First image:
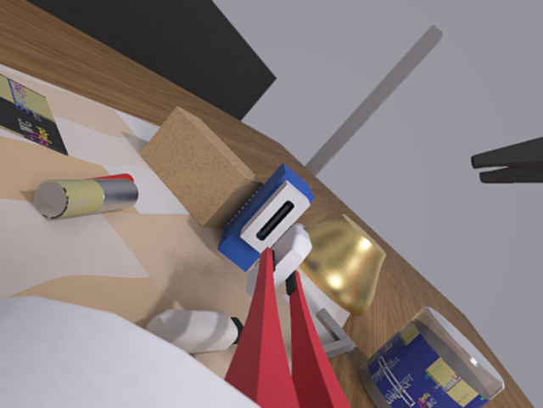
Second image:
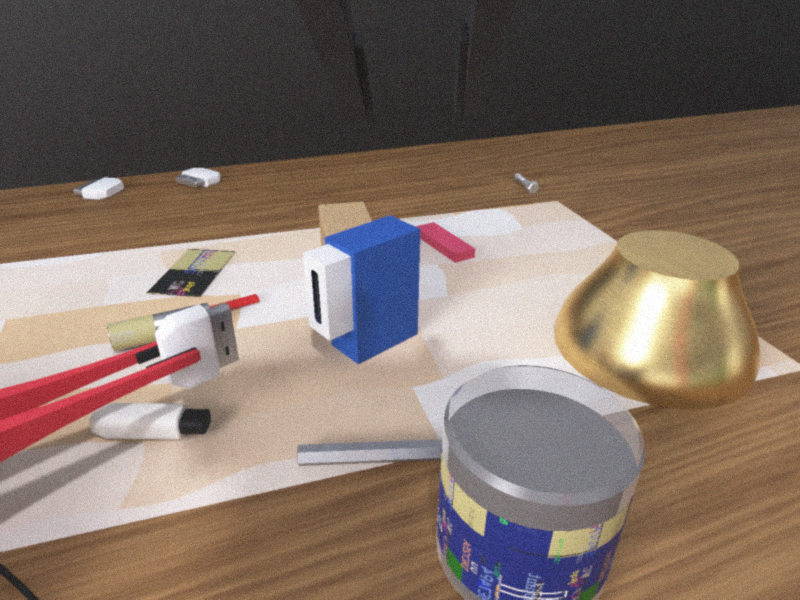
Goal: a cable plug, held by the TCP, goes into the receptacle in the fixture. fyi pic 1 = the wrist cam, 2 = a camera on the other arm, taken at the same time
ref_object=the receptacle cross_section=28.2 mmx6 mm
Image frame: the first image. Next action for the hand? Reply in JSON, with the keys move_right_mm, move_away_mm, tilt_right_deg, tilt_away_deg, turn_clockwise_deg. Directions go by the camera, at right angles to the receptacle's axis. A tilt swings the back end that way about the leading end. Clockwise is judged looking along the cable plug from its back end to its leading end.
{"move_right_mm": -0.2, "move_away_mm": -0.2, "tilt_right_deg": 0, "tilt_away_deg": 0, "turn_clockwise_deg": 0}
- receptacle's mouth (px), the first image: (274, 220)
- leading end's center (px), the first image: (277, 248)
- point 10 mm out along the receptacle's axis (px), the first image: (275, 226)
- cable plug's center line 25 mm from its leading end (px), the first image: (278, 270)
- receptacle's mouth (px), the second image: (316, 297)
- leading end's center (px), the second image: (232, 331)
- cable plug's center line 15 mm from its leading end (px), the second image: (198, 345)
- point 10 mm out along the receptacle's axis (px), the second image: (298, 305)
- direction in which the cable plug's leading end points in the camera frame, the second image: [0.75, -0.34, 0.57]
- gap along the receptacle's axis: 0.0427 m
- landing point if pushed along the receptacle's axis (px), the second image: (316, 297)
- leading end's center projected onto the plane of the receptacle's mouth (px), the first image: (275, 221)
